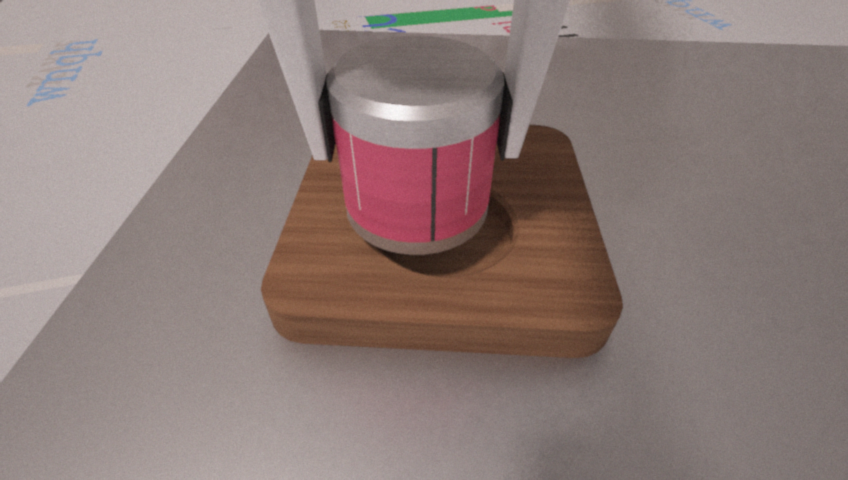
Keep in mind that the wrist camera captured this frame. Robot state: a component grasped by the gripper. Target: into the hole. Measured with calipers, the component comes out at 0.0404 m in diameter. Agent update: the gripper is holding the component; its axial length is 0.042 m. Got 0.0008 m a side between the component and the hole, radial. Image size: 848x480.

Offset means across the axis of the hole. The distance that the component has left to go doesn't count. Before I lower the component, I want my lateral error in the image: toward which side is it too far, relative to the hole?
The left.
